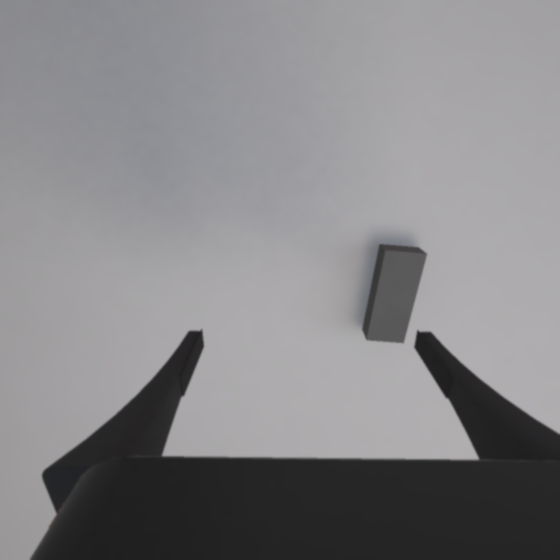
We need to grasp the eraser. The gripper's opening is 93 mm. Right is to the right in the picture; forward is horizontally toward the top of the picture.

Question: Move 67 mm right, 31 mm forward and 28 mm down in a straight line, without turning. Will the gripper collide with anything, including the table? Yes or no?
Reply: No
